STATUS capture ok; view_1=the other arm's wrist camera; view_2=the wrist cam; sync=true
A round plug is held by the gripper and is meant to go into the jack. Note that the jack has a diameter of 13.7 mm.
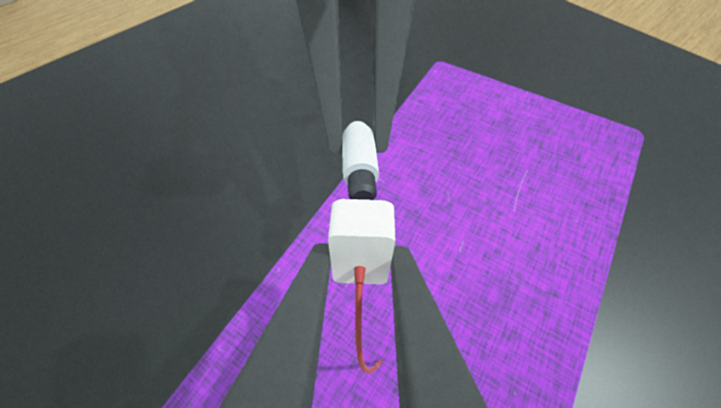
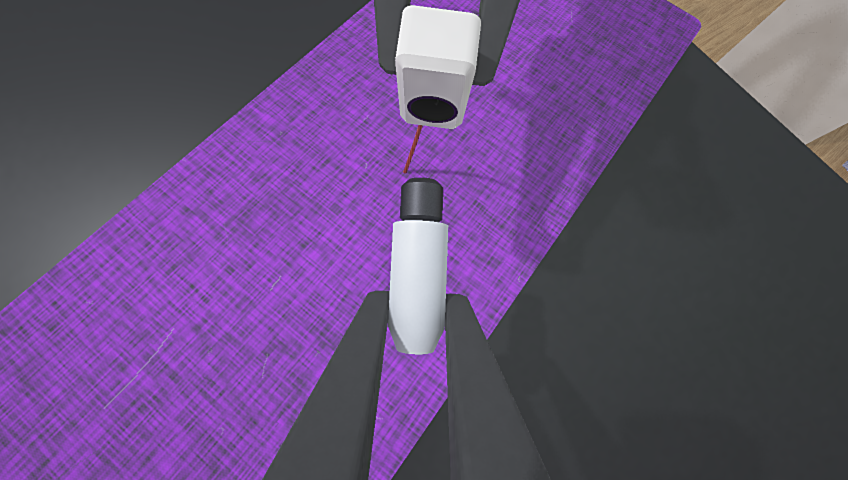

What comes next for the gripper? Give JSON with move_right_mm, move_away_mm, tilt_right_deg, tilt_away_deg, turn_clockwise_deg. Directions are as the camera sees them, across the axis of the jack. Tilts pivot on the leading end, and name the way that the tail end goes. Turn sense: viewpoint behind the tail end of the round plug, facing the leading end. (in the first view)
{"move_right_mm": -0.2, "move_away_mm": -4.9, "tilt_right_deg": 5, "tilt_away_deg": -3, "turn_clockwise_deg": 0}
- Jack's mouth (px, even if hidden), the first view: (361, 231)
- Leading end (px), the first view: (362, 197)
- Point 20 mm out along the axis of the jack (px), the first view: (362, 193)
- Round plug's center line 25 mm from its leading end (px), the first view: (359, 161)
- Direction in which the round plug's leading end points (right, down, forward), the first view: [0.06, 0.75, -0.66]
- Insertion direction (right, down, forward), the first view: [-0.03, 0.78, -0.62]
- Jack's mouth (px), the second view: (432, 110)
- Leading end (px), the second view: (422, 181)
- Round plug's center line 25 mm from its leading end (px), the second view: (419, 260)
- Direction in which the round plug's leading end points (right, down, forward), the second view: [0.04, -0.99, 0.11]
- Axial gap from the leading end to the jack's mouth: 22 mm
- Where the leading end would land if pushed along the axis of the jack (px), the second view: (431, 117)
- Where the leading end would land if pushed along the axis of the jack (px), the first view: (361, 238)
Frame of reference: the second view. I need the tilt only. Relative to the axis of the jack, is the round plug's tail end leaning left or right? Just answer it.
Right
